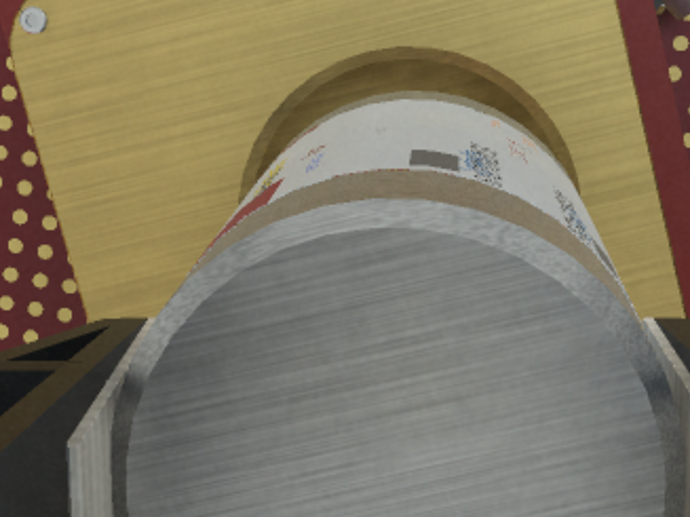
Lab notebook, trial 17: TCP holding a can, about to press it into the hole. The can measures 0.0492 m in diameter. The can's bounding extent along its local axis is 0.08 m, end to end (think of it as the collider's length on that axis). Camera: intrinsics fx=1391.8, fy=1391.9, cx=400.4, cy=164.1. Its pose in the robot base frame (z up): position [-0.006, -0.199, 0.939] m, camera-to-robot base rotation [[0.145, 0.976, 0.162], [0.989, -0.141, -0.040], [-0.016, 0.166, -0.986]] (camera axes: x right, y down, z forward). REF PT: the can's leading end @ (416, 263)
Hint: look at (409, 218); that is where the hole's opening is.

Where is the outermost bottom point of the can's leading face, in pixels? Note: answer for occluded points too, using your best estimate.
(416, 416)
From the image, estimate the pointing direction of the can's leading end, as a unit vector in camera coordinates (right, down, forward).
[0.03, -0.17, 0.99]
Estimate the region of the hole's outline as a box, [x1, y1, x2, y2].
[252, 60, 568, 370]
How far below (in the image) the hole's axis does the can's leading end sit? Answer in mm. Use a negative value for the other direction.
+1
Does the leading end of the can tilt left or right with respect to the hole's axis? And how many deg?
Right, 1°
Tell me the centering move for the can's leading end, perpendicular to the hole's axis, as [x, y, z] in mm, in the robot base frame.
[-1.4, -1.0, 0.0]
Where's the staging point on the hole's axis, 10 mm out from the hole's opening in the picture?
(409, 232)
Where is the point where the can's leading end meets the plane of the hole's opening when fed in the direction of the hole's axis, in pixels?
(417, 226)
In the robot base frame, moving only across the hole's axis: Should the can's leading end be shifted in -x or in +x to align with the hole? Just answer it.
-x
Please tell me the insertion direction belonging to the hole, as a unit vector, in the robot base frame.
[0.00, 0.00, -1.00]
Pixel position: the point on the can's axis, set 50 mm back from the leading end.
(405, 376)
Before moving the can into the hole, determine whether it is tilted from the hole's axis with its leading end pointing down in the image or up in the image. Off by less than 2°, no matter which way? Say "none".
none
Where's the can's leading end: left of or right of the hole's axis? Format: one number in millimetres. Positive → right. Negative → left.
+1
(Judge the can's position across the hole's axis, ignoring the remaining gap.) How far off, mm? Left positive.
-1 mm
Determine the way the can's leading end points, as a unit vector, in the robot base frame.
[0.00, 0.02, -1.00]
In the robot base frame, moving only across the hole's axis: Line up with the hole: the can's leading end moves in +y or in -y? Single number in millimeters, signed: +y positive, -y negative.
-1
